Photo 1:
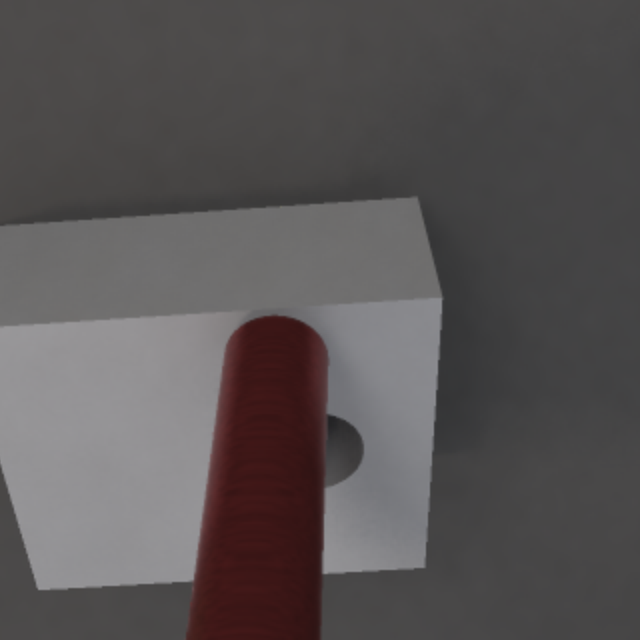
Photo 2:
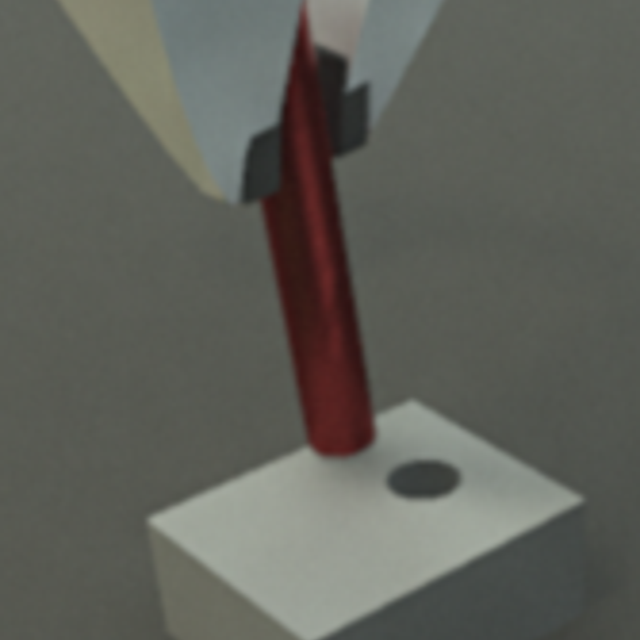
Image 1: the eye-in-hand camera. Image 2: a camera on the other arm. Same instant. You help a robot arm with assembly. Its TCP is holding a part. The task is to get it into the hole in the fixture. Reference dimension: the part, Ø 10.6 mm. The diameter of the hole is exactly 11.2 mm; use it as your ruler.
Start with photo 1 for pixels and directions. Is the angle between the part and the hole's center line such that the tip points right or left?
Right
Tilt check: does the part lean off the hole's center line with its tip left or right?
Right
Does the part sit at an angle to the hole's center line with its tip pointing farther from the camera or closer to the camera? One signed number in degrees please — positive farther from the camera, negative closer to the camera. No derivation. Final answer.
0
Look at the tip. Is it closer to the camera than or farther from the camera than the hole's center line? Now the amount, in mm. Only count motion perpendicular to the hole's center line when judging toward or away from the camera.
Closer, 15 mm
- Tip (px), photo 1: (276, 359)
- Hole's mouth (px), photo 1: (314, 452)
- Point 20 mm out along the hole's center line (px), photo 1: (325, 585)
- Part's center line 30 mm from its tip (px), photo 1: (258, 579)
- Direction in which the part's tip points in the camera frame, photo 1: [0.07, -0.72, 0.70]
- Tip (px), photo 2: (342, 437)
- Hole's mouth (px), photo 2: (424, 479)
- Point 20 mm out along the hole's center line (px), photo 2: (415, 357)
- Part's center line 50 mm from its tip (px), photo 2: (284, 119)
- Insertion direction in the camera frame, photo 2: [0.03, 0.80, 0.59]
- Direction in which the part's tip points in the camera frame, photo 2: [0.09, 0.76, 0.64]
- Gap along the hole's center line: 2 mm
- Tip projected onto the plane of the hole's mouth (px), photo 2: (343, 450)
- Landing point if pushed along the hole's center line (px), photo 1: (275, 346)
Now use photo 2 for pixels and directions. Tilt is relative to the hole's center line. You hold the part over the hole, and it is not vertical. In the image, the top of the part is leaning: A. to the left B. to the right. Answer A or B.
A
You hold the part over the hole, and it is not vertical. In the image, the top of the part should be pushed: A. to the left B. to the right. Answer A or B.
B
